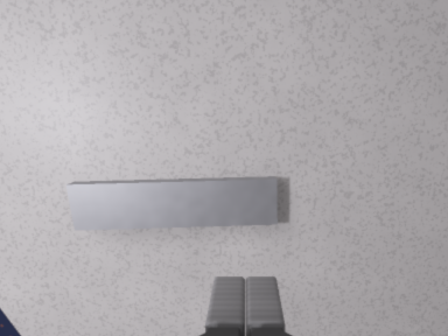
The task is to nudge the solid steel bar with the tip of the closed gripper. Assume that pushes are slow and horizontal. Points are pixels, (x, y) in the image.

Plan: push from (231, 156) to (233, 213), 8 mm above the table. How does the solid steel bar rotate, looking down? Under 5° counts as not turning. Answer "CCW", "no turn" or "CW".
CW
